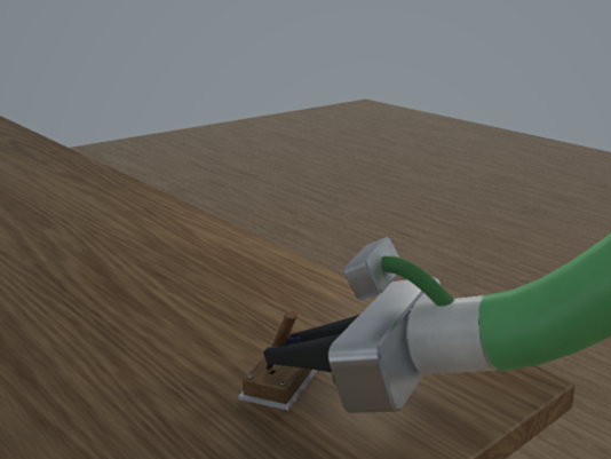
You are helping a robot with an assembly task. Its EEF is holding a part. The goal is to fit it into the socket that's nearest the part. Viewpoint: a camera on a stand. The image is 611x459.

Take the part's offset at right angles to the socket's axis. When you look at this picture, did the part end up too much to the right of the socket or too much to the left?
left
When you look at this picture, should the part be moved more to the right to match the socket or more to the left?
right
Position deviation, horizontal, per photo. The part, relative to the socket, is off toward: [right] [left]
Left
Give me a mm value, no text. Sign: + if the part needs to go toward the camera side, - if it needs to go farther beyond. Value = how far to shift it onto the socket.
5.5
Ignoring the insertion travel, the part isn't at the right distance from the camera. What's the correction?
Bring it closer to the camera.
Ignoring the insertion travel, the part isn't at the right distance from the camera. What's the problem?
It's too far from the camera.
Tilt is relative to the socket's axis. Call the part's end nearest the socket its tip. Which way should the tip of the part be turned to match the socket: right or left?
Right
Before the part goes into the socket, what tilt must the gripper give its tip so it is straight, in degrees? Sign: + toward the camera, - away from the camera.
+10°
